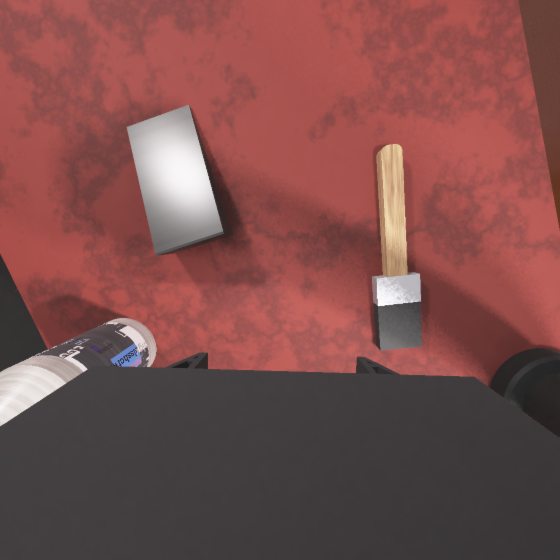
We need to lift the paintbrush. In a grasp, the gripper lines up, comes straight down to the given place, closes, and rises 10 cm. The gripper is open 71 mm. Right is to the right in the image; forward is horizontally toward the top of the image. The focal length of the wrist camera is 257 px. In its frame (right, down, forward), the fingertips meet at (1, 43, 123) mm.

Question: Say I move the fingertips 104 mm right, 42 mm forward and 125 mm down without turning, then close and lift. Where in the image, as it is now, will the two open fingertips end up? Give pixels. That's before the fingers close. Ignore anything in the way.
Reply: (356, 261) and (433, 262)

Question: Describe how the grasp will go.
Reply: It's held firmly, and lifts cleanly.
